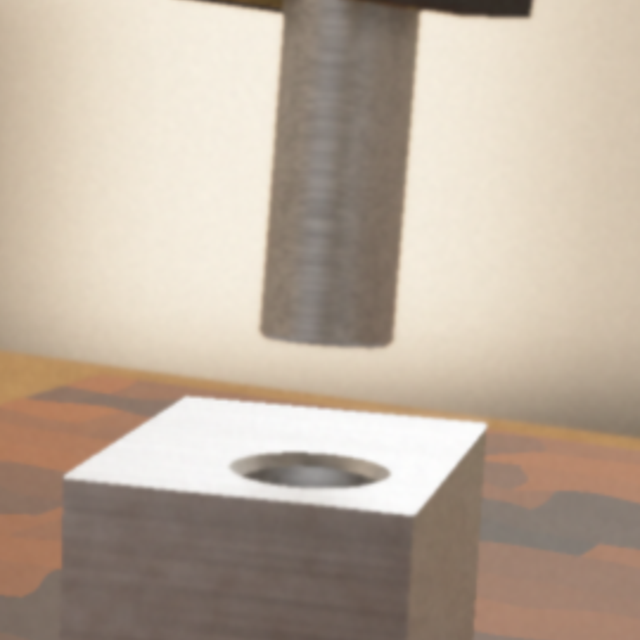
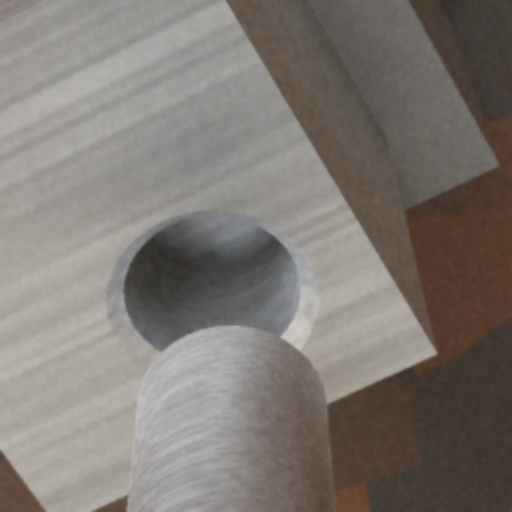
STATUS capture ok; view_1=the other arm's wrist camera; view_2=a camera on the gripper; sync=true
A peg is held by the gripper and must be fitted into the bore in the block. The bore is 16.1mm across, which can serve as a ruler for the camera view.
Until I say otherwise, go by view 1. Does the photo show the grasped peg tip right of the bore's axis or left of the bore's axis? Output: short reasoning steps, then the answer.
Tip at [325, 342], bore at [310, 469]
Gap along the axis ≈ 15.1 mm
Pushed straight in, it lands at [319, 470]
Its miss has a component of 9.6 px right
Scale that way ≈ 8.63 px/mm
Offset = 9.6 / 8.63 = 1.1 mm
=> right

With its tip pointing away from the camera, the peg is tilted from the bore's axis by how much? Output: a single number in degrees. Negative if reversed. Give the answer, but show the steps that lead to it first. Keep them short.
If it were straight, the peg would be seen about 80° from end-on
It's seen about 86° from end-on
Its rear end leans 86 - 80 = 6° farther from the camera, so its tip points closer to the camera
=> -6

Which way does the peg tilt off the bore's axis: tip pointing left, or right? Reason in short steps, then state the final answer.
Tip at [325, 342]
30 mm back along its center line: [346, 78]
If it were straight, that would be at [337, 77]
The difference has a component of 9.2 px right
At about 8.93 px/mm, that's 9.2 / 8.93 = 1.0 mm
Its rear end leans asin(1.0 / 30) = 2° that way, so its tip points left
=> left

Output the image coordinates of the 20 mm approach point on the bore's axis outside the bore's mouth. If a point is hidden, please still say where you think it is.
[317, 299]

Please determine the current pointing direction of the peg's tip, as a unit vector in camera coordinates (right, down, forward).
[-0.07, 0.99, 0.11]

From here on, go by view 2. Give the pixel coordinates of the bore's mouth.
[212, 301]

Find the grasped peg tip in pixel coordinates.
[232, 405]

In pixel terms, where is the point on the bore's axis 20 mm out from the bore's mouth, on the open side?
[220, 448]

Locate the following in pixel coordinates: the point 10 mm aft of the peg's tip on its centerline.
[231, 477]

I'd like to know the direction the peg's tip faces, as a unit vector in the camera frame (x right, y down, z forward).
[0.02, -0.29, 0.96]

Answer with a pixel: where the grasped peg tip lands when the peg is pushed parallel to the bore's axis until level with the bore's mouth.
[225, 297]

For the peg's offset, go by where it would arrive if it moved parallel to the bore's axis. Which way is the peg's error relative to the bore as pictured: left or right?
Right

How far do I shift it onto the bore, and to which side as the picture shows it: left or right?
1.1 mm to the left

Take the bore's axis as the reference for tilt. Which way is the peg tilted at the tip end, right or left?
Right

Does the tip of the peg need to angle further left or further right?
Further left

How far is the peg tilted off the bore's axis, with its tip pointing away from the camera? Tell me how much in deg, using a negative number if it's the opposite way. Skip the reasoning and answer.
+6

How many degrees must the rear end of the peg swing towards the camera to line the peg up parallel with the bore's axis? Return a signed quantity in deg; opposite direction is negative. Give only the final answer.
-6
